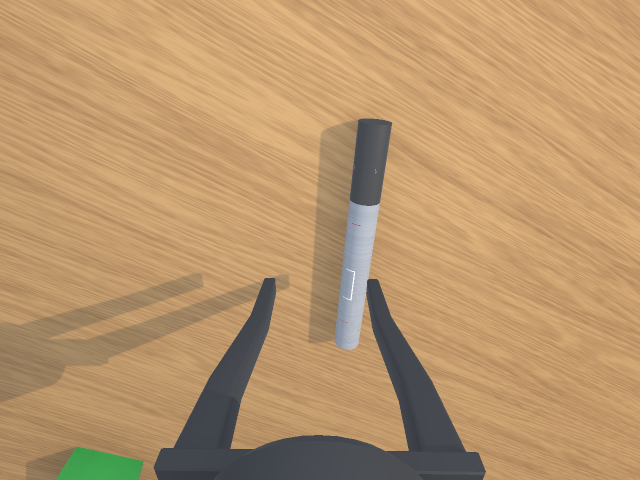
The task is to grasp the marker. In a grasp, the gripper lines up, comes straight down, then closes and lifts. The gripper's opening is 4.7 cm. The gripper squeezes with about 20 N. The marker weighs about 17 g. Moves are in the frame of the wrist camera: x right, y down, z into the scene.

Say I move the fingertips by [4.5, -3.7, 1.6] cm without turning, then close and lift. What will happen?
A finger hits the marker on the way in.

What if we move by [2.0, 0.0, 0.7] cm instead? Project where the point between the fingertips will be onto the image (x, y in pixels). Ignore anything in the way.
[359, 284]
